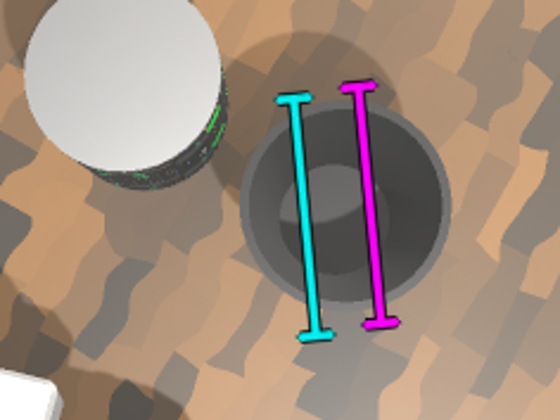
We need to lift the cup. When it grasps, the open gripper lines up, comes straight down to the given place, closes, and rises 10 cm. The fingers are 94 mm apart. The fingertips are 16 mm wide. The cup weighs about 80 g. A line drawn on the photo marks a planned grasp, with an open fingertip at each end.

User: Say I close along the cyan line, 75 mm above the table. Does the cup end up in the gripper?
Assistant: Yes
